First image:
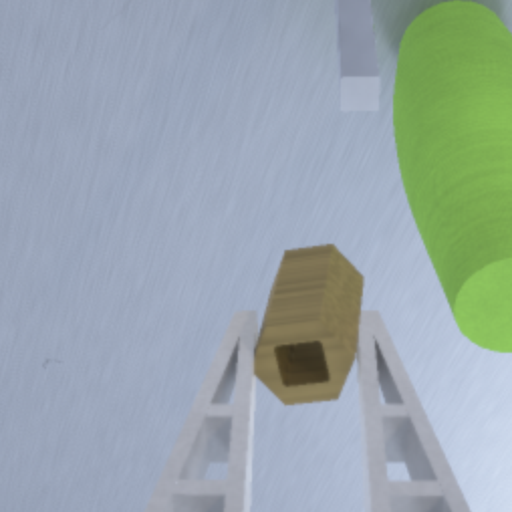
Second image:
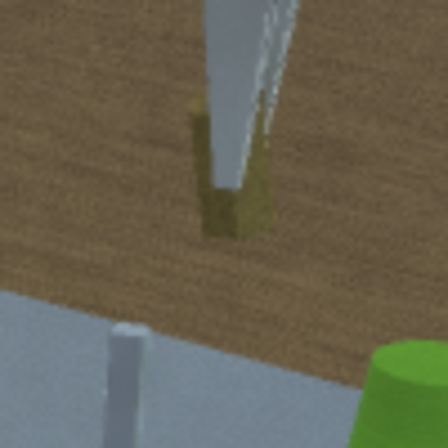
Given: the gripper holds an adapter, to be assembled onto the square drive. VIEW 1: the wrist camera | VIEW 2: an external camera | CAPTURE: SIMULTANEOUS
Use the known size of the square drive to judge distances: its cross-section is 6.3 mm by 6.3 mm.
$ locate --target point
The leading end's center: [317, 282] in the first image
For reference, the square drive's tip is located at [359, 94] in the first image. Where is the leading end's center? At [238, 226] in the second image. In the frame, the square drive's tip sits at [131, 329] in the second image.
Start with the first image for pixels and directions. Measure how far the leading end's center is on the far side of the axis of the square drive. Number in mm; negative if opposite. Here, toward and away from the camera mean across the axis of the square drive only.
19.2

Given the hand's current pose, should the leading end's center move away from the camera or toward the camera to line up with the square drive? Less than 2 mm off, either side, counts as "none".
toward

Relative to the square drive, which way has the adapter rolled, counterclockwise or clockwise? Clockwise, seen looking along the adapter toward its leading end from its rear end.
counterclockwise

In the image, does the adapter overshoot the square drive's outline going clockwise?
No.

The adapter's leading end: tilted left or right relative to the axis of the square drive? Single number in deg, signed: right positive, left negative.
5

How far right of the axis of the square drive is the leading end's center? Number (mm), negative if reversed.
-8.2

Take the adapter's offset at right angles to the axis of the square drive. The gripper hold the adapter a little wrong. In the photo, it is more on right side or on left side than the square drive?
Left side

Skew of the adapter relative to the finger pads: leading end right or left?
right

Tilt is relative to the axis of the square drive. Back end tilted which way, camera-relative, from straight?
Toward the camera.

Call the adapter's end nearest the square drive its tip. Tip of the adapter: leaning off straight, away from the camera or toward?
Away
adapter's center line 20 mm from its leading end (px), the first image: [304, 351]
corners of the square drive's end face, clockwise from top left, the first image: [340, 76], [380, 76], [378, 111], [340, 111]
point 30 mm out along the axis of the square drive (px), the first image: [368, 196]
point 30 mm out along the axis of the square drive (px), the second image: [143, 173]
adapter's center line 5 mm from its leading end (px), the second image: [236, 199]
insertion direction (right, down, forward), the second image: [-0.03, 0.89, 0.46]
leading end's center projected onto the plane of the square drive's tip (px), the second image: [226, 356]
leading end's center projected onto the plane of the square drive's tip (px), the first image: [315, 194]
